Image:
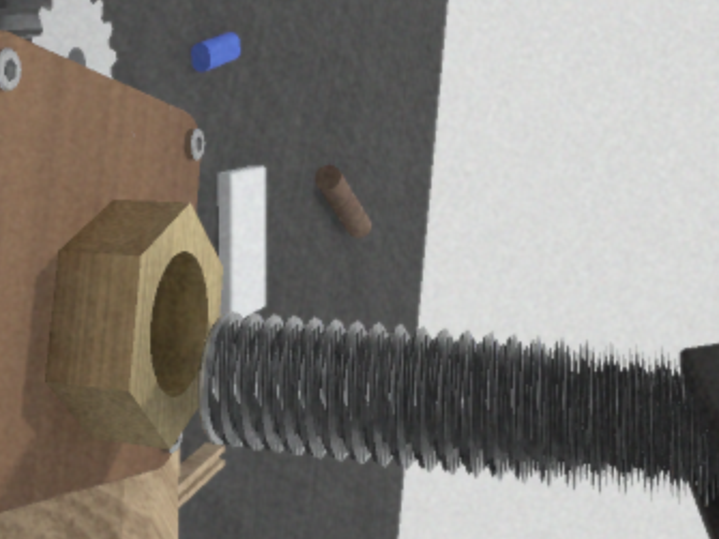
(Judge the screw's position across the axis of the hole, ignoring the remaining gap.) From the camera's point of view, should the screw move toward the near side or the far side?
Toward the near side.

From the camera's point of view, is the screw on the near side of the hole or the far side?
The far side.

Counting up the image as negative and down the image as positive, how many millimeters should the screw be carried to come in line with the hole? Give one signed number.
-7 mm

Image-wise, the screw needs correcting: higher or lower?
Higher
